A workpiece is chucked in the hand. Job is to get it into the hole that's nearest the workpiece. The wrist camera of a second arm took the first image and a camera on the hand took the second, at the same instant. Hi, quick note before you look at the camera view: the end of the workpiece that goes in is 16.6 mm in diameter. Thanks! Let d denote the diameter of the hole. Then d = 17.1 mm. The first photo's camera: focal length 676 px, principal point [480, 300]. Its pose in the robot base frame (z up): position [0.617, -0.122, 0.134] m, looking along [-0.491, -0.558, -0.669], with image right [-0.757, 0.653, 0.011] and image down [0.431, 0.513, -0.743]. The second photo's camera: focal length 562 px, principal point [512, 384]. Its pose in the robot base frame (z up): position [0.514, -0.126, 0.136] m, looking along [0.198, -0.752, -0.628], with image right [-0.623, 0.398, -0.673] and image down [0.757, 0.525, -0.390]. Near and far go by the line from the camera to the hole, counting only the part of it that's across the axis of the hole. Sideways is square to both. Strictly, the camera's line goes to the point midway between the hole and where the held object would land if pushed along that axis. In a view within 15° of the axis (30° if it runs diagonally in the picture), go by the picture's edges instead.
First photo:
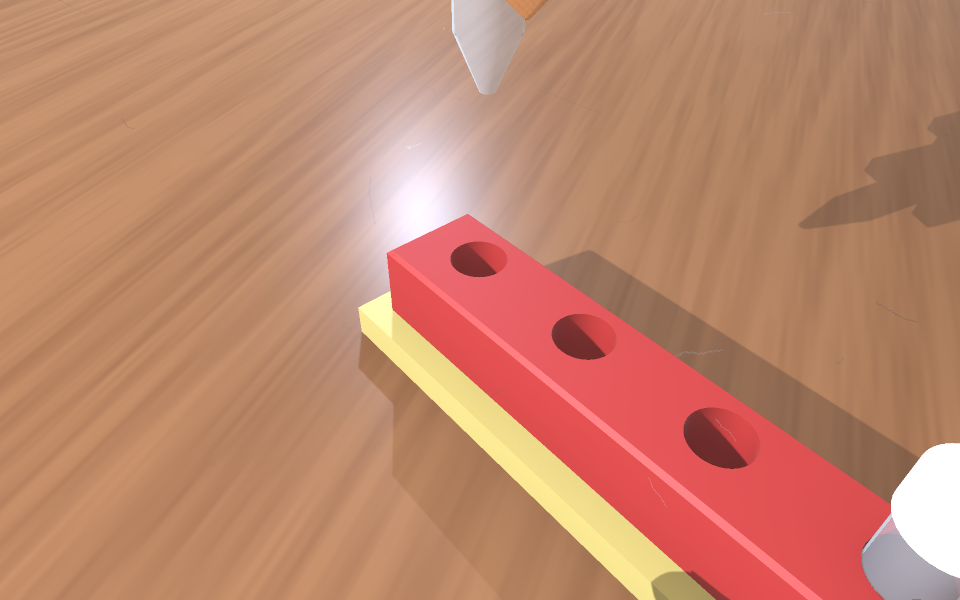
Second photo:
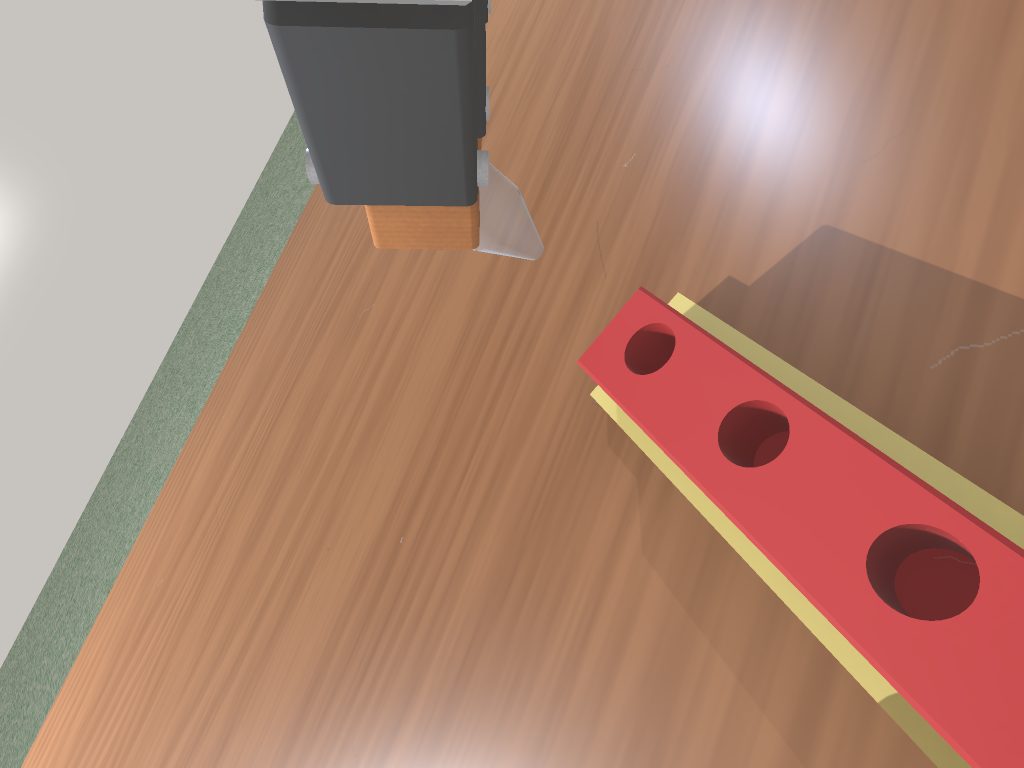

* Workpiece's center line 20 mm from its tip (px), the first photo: [488, 6]
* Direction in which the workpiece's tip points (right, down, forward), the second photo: [0.68, 0.37, 0.63]
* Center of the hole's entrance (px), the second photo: [649, 348]
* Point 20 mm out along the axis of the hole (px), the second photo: [611, 317]
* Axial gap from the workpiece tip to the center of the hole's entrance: 53.2 mm
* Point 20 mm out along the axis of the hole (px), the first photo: [479, 202]
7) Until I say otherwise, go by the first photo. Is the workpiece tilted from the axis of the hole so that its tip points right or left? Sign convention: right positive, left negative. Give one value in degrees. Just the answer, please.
0
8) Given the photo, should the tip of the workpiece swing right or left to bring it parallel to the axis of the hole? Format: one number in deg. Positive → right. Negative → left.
0
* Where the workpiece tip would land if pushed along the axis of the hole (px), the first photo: [484, 260]
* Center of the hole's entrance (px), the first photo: [478, 258]
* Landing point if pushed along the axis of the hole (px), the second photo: [653, 349]
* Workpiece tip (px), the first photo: [487, 90]
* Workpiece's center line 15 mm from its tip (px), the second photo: [492, 216]
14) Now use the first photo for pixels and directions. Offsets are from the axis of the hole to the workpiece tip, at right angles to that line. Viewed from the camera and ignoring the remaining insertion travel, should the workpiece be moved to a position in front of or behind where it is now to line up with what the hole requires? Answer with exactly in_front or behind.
behind
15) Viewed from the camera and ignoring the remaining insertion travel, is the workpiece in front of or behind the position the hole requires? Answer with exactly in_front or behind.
in_front
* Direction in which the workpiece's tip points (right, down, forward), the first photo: [0.00, 0.73, 0.69]
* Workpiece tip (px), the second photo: [537, 252]
